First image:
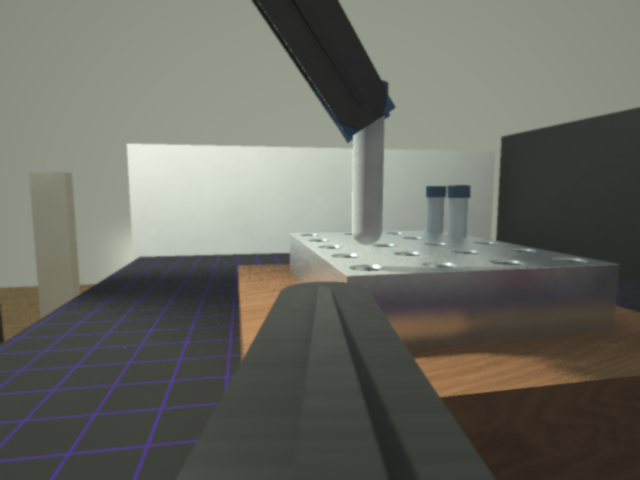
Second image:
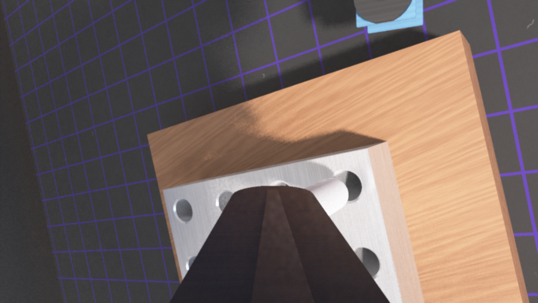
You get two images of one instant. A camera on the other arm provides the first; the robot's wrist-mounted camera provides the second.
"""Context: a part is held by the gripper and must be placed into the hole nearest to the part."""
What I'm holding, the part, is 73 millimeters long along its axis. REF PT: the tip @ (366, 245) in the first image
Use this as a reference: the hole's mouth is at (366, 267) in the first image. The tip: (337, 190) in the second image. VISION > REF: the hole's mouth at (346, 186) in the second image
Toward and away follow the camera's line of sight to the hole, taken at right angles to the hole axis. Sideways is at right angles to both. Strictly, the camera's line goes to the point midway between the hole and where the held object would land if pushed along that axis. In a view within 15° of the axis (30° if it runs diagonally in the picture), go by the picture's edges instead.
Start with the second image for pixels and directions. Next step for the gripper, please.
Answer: It's lined up and straight, so push it straight in.
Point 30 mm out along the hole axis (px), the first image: (367, 204)
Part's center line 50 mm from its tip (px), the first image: (368, 136)
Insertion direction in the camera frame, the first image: [0.00, 0.99, 0.12]
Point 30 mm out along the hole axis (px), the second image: (319, 200)
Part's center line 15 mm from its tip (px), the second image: (324, 198)
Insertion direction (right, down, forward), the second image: [0.53, -0.11, 0.84]
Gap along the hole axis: 11 mm
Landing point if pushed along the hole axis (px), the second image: (346, 186)
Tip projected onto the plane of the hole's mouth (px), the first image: (366, 267)
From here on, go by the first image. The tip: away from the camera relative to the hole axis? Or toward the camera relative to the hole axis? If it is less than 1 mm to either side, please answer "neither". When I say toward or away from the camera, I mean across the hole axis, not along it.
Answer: neither
